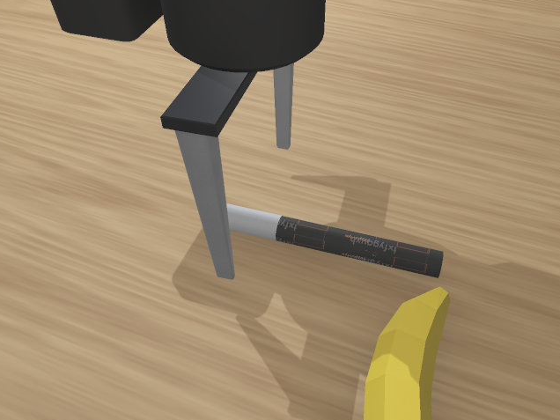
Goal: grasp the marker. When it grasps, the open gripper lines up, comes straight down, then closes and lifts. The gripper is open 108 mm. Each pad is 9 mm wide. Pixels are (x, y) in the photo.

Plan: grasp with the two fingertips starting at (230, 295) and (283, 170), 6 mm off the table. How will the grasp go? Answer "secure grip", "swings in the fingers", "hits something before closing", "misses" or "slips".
secure grip
